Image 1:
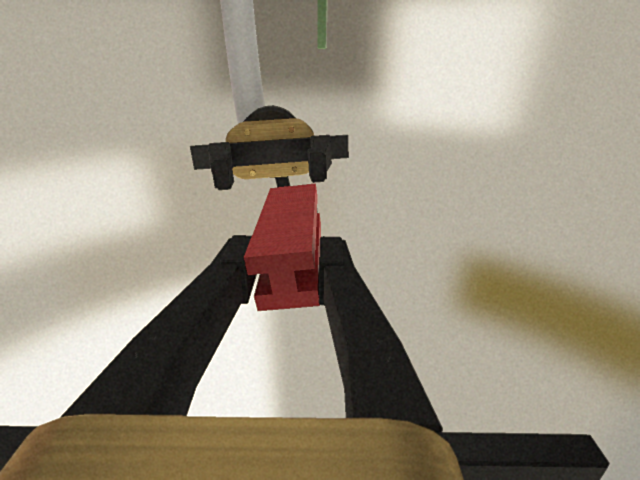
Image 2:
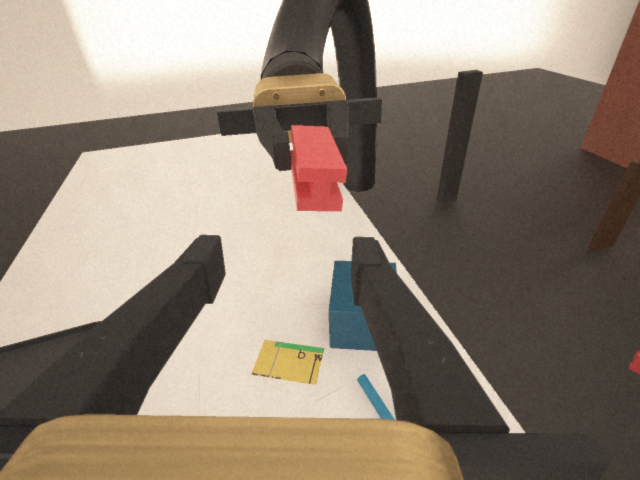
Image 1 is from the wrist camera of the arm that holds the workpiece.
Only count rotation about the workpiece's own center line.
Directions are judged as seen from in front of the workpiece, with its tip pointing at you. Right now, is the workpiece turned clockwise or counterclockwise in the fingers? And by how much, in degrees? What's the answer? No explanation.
clockwise, 7 degrees
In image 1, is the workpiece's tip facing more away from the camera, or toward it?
away
